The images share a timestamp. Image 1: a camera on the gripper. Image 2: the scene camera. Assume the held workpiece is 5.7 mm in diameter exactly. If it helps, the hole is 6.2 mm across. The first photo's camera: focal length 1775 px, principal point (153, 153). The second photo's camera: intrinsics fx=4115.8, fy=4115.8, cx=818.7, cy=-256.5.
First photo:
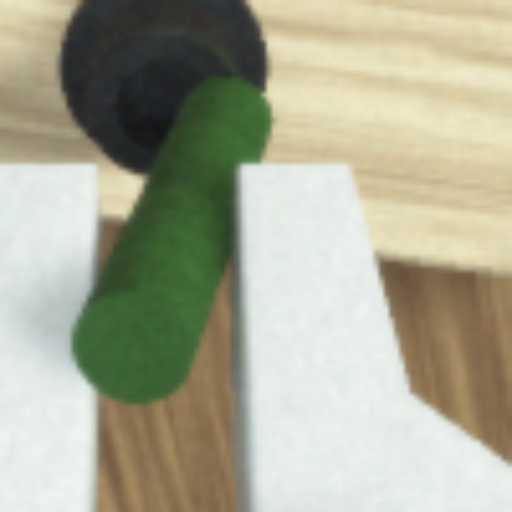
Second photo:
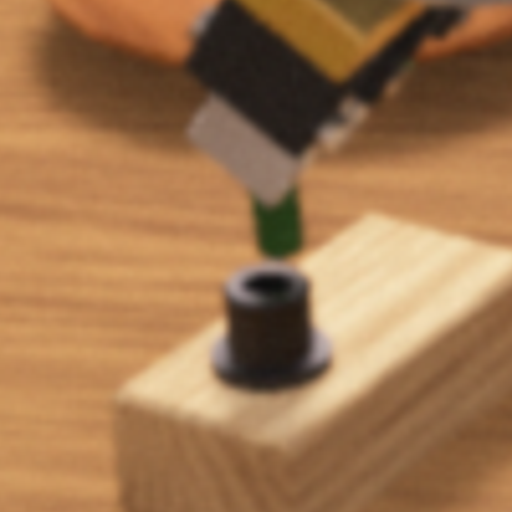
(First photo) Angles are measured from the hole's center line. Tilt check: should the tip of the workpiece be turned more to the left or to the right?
left

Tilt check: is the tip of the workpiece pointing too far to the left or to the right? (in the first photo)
right

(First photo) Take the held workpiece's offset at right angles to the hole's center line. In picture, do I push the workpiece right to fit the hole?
No

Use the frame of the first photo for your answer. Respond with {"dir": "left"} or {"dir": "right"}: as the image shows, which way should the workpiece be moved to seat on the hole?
{"dir": "left"}

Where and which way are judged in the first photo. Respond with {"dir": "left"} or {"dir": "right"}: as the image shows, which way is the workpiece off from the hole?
{"dir": "right"}
